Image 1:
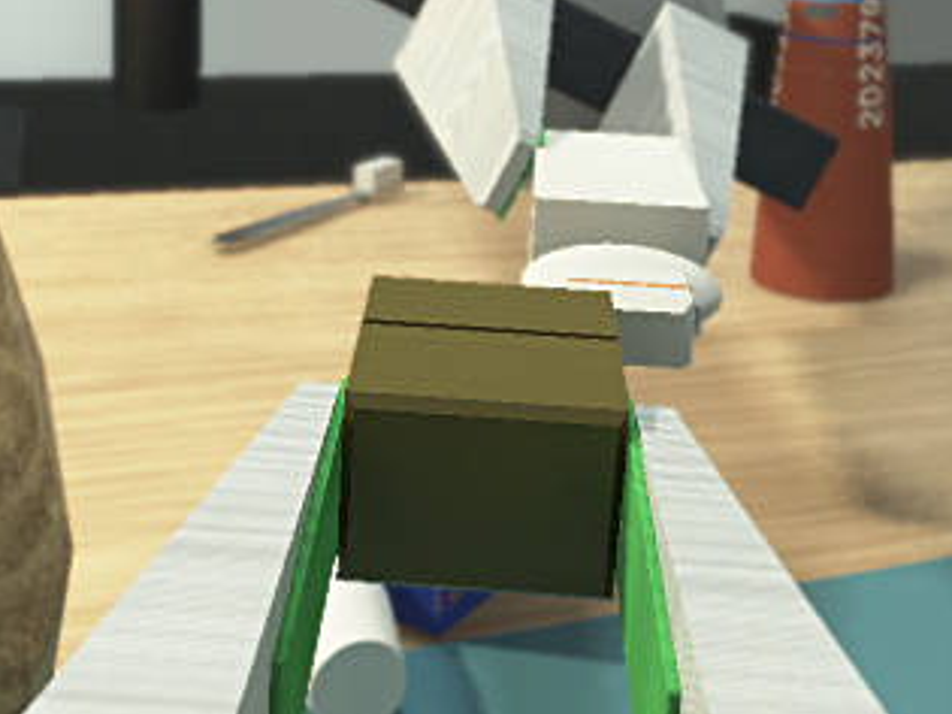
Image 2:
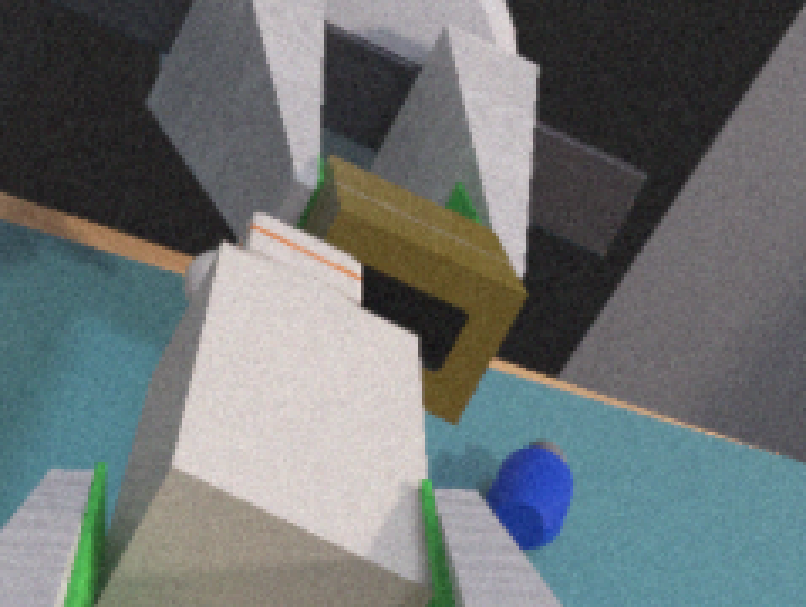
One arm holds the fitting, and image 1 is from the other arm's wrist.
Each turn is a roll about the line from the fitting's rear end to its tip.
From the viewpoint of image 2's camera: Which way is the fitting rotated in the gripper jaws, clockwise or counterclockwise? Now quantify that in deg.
Clockwise, 24.0°
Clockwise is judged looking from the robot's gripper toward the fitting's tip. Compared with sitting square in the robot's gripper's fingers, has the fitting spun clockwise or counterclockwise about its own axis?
Clockwise
